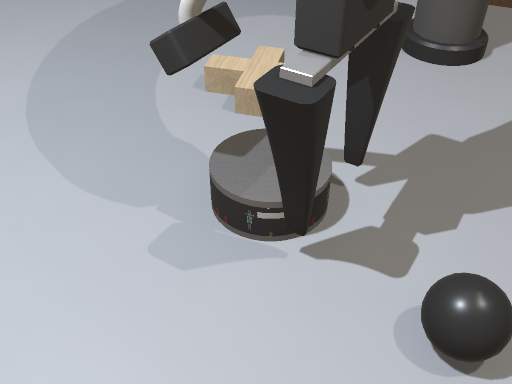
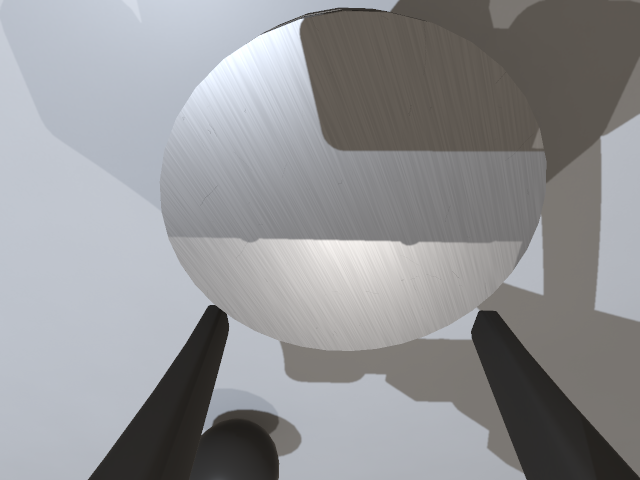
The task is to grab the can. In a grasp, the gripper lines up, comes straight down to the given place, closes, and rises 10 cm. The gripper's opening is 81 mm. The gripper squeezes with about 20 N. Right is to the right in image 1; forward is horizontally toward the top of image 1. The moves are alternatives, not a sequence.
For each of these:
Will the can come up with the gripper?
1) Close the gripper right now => No.
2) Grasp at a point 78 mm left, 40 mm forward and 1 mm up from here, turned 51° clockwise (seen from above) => No.
